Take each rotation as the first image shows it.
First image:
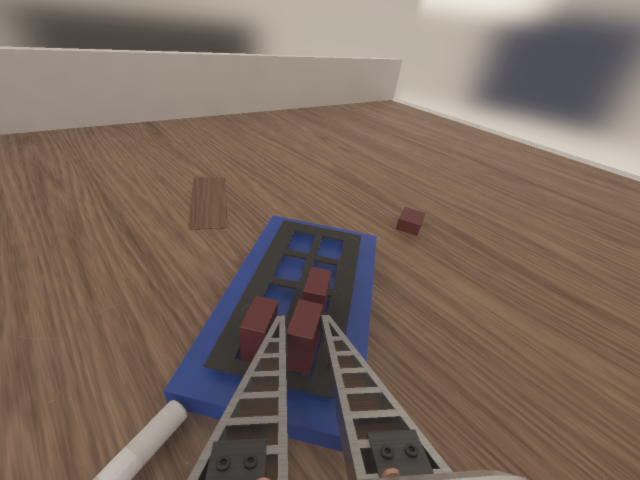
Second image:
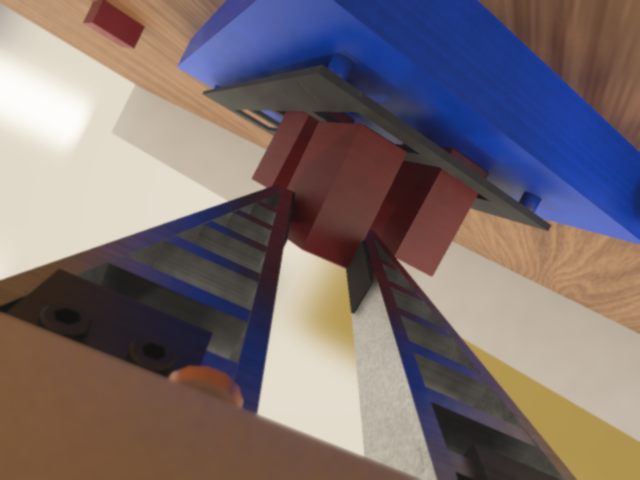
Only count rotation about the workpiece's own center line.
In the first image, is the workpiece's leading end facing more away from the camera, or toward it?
away
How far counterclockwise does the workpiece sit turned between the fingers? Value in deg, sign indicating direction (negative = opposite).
-18
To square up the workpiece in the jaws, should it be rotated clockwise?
no
